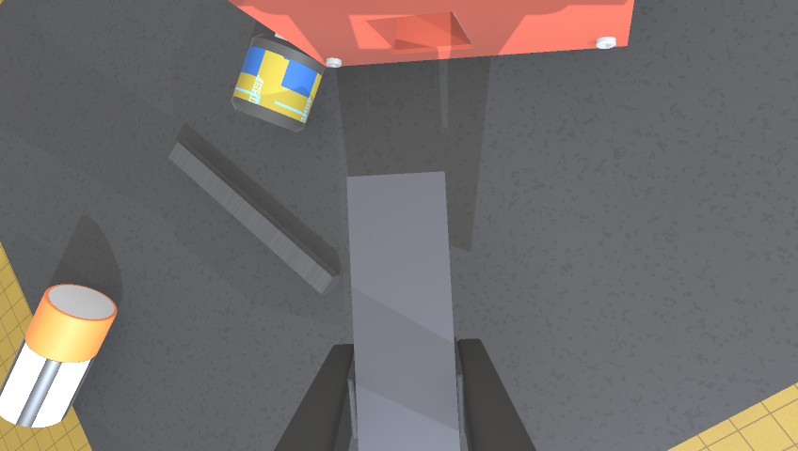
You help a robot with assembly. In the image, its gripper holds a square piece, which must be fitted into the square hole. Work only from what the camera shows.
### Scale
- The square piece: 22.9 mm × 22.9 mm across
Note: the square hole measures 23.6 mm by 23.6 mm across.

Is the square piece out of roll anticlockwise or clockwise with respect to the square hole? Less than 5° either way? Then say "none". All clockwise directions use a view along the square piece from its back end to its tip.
clockwise

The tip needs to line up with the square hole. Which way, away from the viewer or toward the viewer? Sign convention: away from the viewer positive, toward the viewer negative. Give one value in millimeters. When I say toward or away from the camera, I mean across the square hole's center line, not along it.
10.0

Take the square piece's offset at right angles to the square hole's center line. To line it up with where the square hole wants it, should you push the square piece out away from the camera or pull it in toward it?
Push out

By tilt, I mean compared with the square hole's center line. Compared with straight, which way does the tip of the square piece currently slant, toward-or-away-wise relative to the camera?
Away from the camera

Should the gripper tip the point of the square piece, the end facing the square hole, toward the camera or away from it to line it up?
Toward the camera

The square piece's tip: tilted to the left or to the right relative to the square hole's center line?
left
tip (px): x=397, y=181
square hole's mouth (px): x=419, y=35
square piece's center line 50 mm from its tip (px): x=407, y=380
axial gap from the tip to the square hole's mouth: 41.5 mm
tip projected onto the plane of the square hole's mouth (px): x=406, y=19
